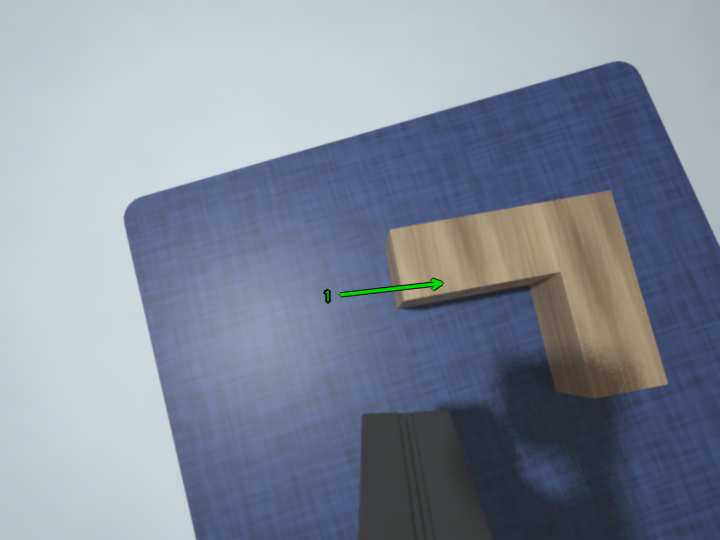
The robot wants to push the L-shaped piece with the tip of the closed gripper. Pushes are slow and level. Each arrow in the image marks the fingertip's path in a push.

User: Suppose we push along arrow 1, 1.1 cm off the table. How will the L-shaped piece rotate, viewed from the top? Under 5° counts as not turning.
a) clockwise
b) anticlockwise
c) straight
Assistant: c

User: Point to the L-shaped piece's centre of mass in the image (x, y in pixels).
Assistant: [529, 279]
